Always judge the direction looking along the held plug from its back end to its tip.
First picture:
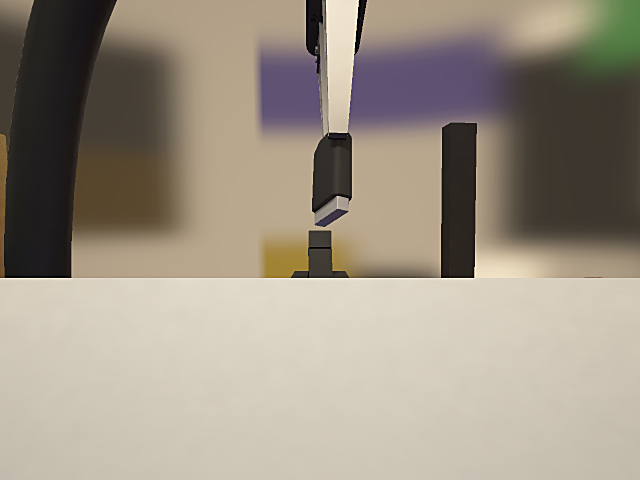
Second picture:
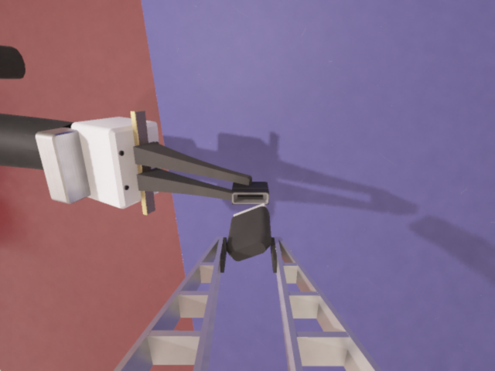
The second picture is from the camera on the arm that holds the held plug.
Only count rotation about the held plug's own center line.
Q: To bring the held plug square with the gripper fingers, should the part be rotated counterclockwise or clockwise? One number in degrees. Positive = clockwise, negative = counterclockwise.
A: 24
